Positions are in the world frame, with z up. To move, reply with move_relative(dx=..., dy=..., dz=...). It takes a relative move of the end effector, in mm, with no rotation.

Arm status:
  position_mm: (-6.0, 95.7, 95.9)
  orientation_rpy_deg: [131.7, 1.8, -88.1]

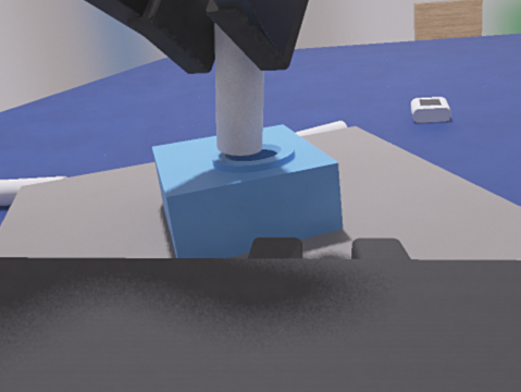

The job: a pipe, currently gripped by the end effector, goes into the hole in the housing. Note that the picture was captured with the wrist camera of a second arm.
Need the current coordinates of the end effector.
(-6.0, 95.7, 95.9)
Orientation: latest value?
[131.7, 1.8, -88.1]
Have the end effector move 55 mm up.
move_relative(dx=0.0, dy=0.0, dz=55.0)
